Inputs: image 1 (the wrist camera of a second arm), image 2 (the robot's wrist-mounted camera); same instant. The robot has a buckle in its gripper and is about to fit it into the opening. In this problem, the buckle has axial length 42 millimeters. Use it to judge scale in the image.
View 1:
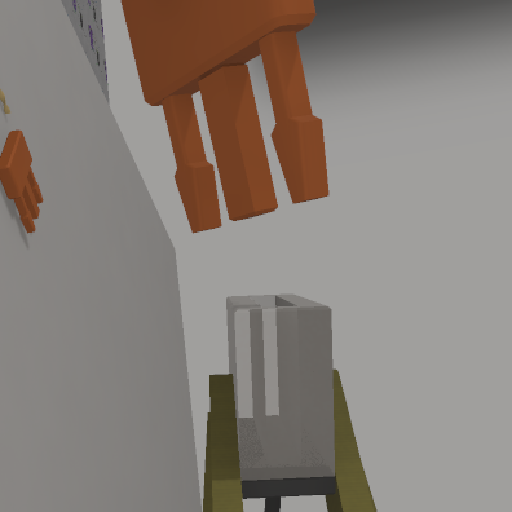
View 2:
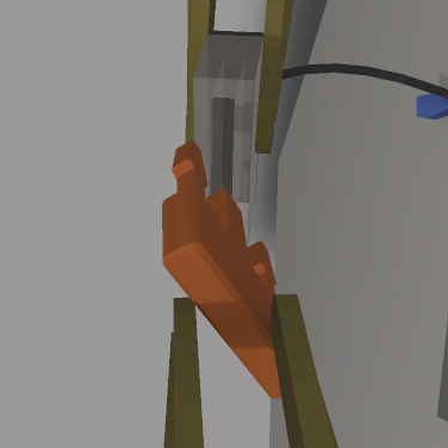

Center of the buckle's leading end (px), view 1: (253, 216)
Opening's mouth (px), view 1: (269, 300)
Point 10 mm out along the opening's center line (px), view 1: (267, 238)
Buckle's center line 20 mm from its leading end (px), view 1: (225, 88)
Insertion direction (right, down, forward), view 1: [0.04, 0.99, 0.15]
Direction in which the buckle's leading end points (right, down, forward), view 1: [0.22, 0.96, 0.17]
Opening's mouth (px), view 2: (221, 174)
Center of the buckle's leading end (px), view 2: (224, 203)
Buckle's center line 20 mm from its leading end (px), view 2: (230, 258)
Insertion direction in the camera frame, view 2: [0.16, -0.68, 0.72]
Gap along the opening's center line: 14 mm
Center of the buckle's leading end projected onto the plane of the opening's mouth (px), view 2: (231, 171)
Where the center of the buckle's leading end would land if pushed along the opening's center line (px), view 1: (256, 301)

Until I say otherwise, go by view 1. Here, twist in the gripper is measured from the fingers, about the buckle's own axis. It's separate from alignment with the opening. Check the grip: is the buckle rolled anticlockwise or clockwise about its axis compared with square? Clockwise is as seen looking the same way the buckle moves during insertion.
Anticlockwise

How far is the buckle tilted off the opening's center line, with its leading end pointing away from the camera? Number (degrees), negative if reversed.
+1

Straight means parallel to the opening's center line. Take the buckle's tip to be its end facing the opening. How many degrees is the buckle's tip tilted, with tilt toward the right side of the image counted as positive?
11°

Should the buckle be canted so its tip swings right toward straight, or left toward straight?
Left

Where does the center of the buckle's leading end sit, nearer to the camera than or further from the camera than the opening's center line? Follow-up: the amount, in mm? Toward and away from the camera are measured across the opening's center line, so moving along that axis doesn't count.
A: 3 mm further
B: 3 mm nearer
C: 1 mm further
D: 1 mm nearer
D

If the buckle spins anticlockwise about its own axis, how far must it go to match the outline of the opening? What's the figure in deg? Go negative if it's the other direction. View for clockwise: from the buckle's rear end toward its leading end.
-31

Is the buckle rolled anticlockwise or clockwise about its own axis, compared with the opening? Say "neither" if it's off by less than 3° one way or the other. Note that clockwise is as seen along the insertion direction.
Anticlockwise

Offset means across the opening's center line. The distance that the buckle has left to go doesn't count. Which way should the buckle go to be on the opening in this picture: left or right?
right

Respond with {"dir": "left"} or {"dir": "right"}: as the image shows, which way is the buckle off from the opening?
{"dir": "left"}
